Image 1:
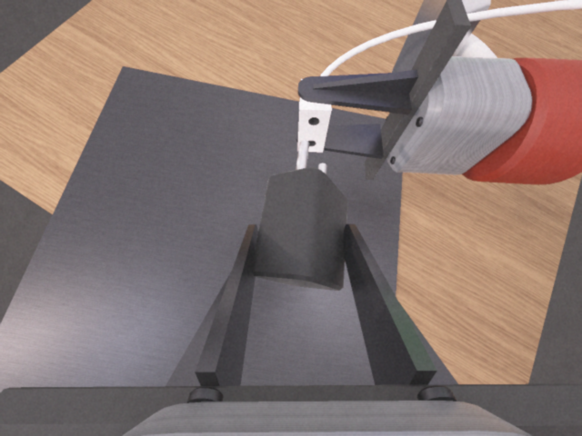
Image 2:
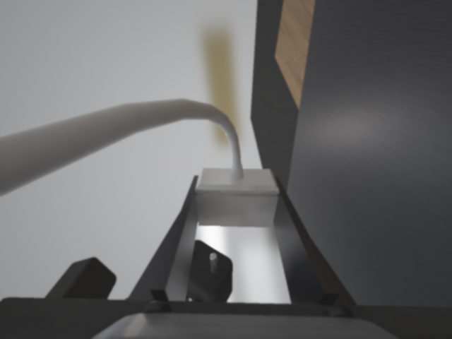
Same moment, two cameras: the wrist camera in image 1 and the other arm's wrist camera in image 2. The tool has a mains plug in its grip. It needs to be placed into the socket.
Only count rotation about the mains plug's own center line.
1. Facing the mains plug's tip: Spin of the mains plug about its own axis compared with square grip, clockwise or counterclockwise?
clockwise

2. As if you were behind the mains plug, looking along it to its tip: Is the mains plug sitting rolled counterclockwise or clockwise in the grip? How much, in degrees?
32.0° counterclockwise

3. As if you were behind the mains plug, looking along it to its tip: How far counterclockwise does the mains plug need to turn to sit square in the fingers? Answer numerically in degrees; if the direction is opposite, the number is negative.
-32.0

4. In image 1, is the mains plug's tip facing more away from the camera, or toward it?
away

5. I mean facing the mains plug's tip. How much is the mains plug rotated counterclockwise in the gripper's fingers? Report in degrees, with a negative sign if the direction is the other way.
-32.0
